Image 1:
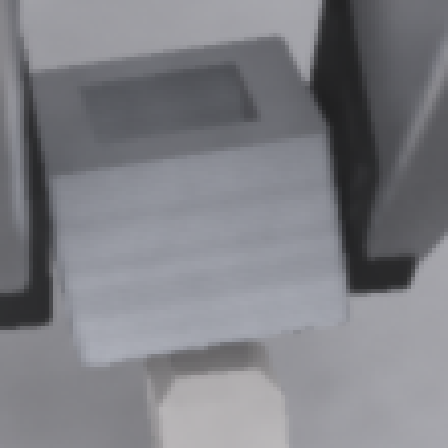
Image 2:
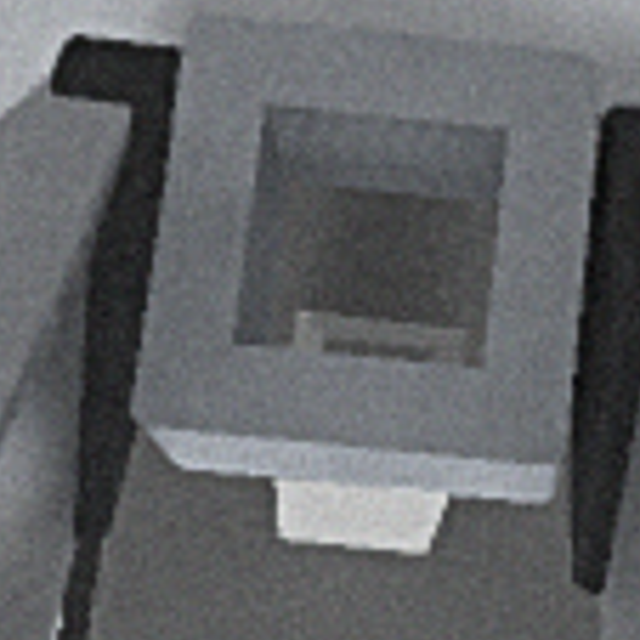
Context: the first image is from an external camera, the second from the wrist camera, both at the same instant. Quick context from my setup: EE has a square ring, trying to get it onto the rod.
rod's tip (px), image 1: (211, 356)
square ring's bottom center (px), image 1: (198, 288)
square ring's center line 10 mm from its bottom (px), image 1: (181, 185)
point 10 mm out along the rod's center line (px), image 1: (201, 251)
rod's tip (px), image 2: (373, 397)
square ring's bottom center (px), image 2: (385, 297)
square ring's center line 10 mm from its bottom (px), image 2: (378, 263)
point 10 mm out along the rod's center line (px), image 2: (377, 366)
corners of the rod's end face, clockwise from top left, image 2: (323, 336), (435, 348), (423, 459), (309, 447)
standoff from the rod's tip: 4 mm
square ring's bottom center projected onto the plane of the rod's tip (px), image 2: (383, 312)
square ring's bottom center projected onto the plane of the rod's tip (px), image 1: (202, 331)
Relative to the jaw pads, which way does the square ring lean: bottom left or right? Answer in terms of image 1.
right
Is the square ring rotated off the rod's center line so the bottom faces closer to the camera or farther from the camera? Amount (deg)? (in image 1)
3° farther
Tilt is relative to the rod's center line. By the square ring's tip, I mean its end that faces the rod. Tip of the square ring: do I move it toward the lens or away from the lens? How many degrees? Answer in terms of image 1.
Toward the lens, 3°
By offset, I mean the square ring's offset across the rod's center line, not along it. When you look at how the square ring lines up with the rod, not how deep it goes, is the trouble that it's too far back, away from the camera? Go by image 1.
Yes
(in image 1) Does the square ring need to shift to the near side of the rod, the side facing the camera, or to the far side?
near
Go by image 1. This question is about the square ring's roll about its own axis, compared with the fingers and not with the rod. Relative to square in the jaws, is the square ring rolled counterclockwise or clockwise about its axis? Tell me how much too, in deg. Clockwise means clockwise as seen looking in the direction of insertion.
0°
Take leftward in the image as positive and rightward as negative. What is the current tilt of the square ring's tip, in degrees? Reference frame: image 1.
-4°
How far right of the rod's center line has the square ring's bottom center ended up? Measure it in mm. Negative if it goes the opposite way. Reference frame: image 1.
-1
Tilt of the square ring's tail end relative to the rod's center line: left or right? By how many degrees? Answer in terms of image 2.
4° left
